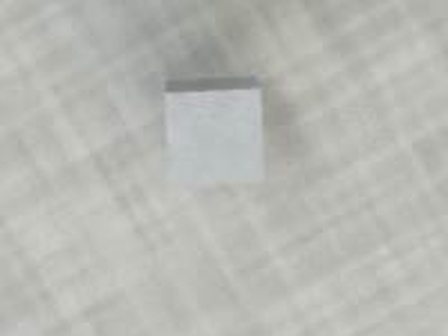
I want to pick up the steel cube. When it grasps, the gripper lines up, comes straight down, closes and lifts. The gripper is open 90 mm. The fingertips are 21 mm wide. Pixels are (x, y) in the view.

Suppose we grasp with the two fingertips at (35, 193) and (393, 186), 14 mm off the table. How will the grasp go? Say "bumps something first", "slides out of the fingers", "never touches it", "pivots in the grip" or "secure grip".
secure grip
